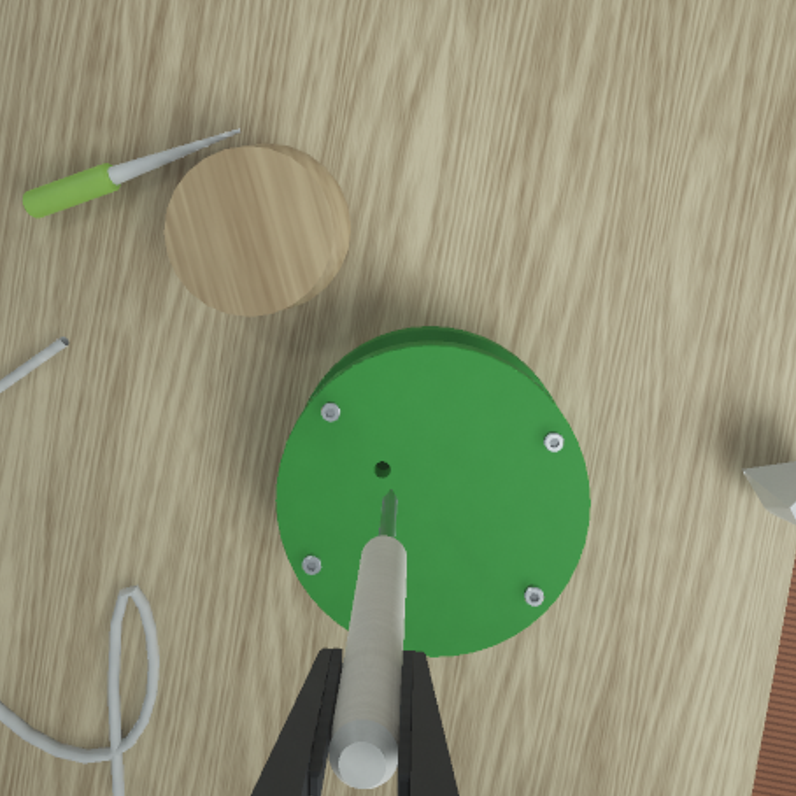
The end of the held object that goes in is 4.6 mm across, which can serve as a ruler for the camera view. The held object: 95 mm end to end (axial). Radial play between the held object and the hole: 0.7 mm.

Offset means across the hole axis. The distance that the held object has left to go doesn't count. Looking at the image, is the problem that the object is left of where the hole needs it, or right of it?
It's right of it.

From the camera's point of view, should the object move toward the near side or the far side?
Toward the far side.
